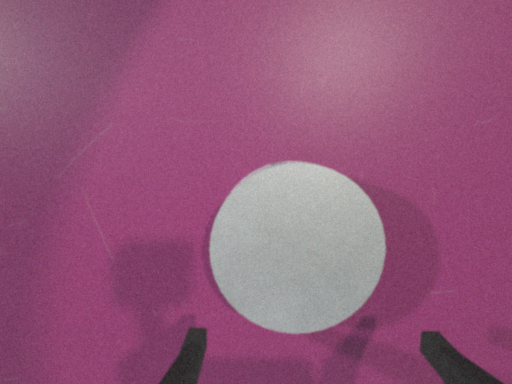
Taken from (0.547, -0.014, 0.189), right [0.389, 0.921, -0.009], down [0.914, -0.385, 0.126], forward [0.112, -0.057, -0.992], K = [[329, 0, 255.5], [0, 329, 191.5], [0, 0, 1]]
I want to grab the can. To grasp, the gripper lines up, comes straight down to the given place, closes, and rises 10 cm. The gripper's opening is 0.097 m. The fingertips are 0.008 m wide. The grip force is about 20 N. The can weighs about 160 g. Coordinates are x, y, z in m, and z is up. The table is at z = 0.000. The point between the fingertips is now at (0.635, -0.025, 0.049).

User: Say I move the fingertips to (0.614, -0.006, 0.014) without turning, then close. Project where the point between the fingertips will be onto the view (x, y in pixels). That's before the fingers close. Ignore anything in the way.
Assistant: (320, 257)

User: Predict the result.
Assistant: A finger hits the can on the way in.

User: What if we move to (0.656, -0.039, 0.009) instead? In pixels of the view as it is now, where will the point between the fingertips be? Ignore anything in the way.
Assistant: (292, 340)

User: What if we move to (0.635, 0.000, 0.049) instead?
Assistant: (364, 319)

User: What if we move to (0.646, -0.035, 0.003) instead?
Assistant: (291, 317)

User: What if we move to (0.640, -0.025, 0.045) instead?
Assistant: (315, 343)

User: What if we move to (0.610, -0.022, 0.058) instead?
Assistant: (301, 298)

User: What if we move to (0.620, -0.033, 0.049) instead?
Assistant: (284, 317)

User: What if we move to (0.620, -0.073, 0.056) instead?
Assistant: (200, 359)
